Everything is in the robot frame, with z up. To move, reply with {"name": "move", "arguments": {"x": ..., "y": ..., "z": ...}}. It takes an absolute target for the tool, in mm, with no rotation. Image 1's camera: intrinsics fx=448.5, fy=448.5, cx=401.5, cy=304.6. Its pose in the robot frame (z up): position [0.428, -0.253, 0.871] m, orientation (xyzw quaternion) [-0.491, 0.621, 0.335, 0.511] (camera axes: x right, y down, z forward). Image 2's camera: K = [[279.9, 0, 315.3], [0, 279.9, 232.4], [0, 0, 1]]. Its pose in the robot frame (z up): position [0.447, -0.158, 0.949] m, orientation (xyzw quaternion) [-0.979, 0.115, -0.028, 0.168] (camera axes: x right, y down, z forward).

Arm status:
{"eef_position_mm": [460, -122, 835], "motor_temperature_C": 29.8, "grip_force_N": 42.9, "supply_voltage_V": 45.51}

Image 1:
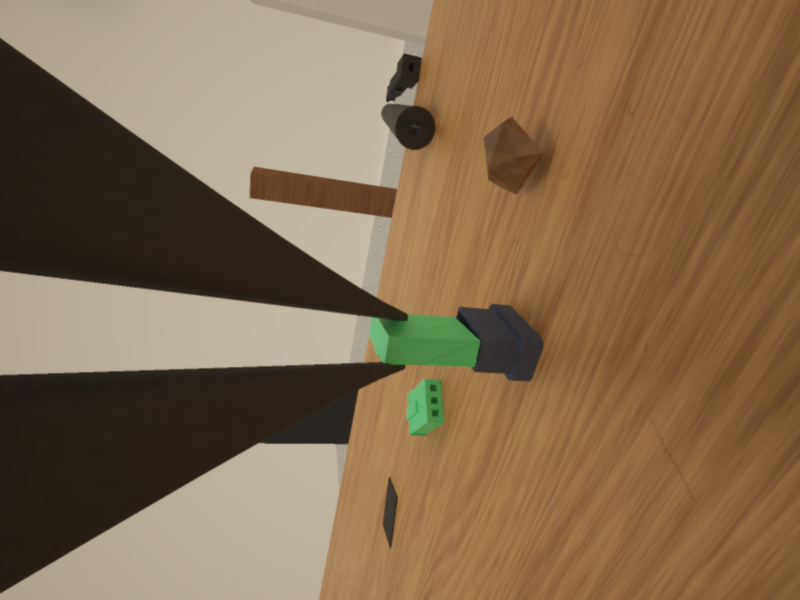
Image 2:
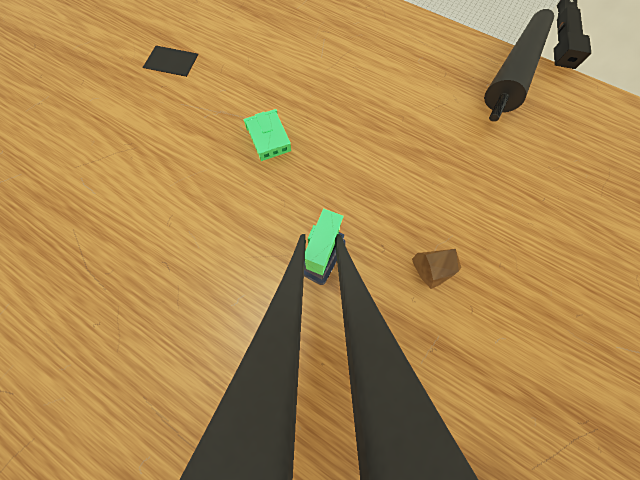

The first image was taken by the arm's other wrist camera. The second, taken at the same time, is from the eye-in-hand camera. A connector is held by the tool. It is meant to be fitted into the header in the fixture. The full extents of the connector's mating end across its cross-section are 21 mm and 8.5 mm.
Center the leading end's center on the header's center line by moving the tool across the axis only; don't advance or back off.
{"name": "move", "arguments": {"x": 462, "y": -120, "z": 835}}

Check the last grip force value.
42.9 N
